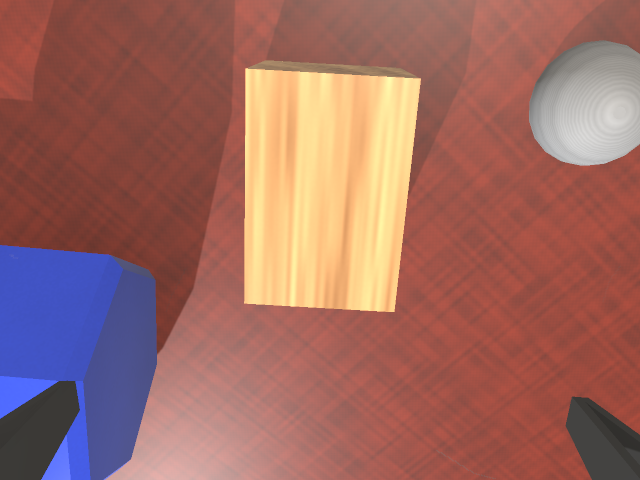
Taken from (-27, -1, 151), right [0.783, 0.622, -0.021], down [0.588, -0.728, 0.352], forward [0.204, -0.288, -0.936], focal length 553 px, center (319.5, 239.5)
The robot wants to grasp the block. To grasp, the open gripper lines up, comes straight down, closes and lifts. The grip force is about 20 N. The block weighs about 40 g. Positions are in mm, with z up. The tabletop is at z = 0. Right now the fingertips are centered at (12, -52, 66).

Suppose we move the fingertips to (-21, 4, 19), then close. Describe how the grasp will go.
The fingers miss it, and close on air.

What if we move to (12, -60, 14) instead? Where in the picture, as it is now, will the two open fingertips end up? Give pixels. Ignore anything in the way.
(145, 297) and (473, 307)

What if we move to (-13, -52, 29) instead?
(51, 243) and (431, 254)

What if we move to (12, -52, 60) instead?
(90, 377) and (556, 392)
